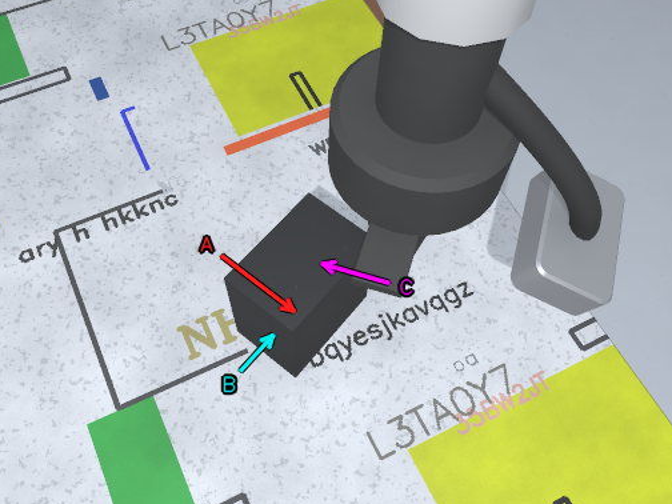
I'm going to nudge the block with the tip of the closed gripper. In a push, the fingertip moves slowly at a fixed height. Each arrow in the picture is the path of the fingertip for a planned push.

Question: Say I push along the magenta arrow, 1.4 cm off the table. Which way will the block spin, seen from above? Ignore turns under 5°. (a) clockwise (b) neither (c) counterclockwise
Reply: c

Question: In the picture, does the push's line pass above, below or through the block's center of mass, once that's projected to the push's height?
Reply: Above it

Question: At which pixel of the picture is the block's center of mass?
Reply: (302, 288)

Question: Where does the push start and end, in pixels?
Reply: From (388, 282) to (323, 264)
